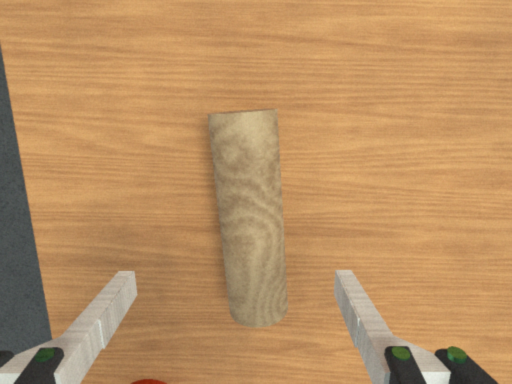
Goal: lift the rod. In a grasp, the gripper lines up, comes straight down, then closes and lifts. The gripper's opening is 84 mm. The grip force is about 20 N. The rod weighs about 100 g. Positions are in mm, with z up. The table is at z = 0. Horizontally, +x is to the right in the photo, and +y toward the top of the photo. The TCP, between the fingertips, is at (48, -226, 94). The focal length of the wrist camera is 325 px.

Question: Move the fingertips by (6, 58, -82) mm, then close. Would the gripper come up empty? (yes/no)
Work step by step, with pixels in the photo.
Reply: Open fingertips: (183, 126) and (319, 125)
Their height above the table: 12 mm
Way in: clear.
The fingers overlap it by 28 mm from their tips.
Width at the pads: 40 mm
Once gripped, the pads press on it head-on.
Weight: about 100 g
Center of mass: (251, 218), 58 mm horizontally from the middle of where it's gripped
The pads can hold that.
Answer: no

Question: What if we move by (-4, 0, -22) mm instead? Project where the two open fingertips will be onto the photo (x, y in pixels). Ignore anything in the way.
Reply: (143, 258) and (315, 257)

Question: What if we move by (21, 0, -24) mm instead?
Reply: (195, 256) and (366, 256)

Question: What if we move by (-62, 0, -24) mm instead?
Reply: (27, 256) and (197, 255)

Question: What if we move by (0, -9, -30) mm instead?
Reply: (158, 266) and (319, 266)

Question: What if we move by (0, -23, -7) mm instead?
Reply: (146, 317) and (327, 316)

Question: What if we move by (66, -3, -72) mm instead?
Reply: (280, 225) and (412, 224)

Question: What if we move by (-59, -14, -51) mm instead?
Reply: (68, 255) and (211, 254)
